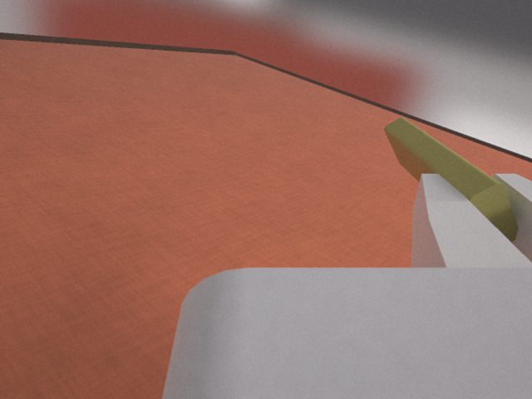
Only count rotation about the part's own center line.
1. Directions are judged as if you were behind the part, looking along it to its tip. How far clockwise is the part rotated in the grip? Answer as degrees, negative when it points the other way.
-31
